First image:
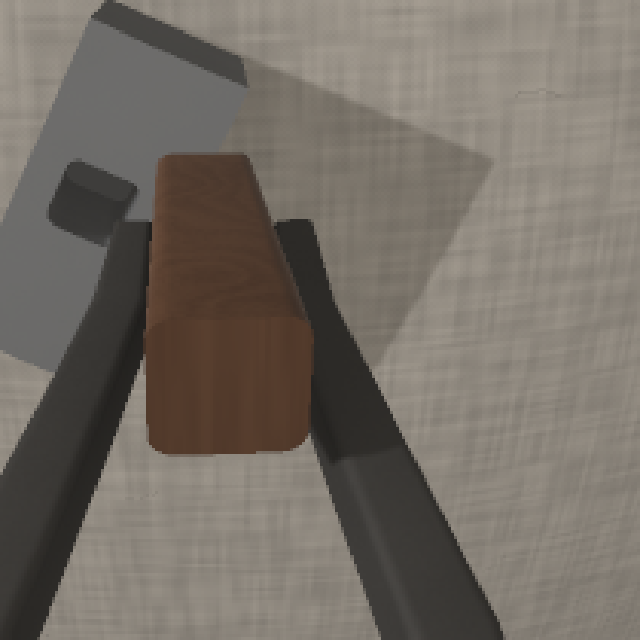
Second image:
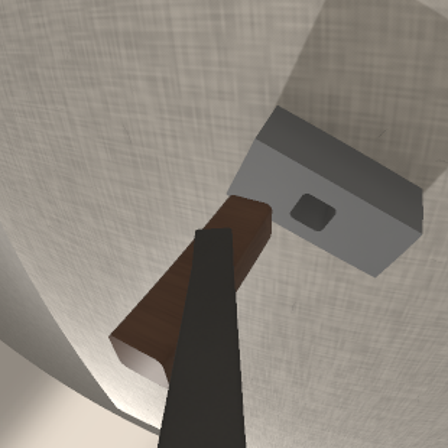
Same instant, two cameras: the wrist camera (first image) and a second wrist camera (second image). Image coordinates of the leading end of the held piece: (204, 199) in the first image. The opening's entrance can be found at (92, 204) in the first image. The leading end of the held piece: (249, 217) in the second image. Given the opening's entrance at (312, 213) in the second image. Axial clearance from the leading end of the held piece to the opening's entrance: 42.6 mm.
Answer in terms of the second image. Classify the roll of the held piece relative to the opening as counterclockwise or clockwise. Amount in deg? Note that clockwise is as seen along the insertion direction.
counterclockwise, 25°

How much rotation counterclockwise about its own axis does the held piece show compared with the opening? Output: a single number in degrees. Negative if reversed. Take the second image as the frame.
+25

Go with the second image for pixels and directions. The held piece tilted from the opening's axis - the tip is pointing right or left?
right

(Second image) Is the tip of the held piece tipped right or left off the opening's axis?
right

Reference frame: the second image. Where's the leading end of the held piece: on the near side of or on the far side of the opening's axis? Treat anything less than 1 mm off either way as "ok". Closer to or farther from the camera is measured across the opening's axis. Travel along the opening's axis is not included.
near side

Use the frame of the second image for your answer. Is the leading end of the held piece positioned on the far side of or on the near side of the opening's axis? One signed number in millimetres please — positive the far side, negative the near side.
-22.8

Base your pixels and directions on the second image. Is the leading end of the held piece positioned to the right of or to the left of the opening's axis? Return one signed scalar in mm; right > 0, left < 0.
-25.8

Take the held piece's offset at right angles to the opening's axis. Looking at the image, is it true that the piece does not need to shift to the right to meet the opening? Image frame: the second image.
No
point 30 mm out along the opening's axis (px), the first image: (75, 252)
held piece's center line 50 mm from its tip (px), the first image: (217, 301)
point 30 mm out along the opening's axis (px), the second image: (297, 253)
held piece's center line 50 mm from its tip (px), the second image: (185, 305)
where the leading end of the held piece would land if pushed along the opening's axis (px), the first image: (204, 137)
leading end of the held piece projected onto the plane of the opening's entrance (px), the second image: (279, 161)
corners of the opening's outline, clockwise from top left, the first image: (71, 155), (143, 187), (113, 251), (42, 220)

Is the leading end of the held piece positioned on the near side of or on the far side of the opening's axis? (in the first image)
near side

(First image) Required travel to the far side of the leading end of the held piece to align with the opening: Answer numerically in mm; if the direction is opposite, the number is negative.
+23.9
